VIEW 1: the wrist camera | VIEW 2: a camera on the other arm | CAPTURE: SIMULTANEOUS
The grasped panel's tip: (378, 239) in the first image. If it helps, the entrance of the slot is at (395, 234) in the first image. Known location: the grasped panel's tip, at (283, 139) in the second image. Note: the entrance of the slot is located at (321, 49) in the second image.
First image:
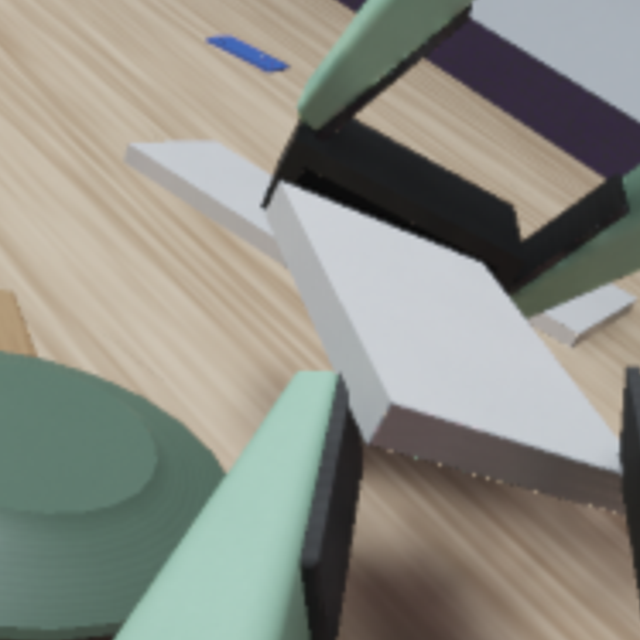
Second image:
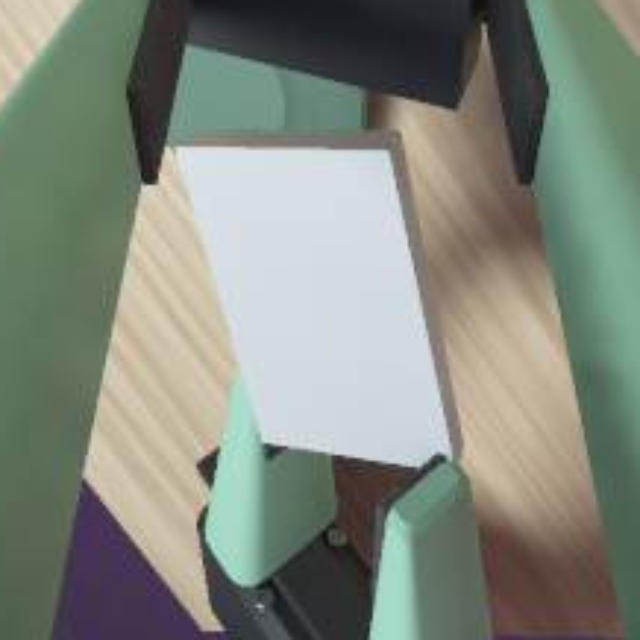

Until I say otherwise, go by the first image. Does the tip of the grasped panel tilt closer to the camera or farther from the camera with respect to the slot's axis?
closer
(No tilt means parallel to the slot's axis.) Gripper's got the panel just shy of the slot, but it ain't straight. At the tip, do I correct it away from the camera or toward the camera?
Away
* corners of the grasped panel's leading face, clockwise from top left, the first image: (280, 180), (481, 263), (465, 292), (264, 214)
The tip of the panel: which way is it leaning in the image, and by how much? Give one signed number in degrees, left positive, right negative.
17.2°
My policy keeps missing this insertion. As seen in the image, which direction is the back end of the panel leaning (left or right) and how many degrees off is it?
Right, 17.2 degrees
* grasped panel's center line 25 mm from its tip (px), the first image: (420, 306)
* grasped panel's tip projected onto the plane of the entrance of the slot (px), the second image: (284, 54)
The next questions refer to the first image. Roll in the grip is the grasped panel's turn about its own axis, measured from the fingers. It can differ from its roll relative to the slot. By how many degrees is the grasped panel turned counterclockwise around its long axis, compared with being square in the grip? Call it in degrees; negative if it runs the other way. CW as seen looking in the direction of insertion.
-31.1
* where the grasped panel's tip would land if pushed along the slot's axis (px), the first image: (382, 205)
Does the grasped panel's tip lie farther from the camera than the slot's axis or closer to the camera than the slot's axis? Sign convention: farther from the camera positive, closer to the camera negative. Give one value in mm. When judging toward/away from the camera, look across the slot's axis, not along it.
-5
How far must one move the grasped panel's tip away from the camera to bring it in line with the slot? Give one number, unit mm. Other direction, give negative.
+5
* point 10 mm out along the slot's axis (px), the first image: (394, 255)
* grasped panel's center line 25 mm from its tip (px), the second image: (314, 262)
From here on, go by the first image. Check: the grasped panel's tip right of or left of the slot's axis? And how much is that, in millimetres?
3 mm left
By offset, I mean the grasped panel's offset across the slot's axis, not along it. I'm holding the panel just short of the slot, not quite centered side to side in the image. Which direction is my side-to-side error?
Leftward.
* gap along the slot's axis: 17 mm
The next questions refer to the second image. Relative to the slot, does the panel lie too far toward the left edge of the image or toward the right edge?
It lies too far toward the left edge.
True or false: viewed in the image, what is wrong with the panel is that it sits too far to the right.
False
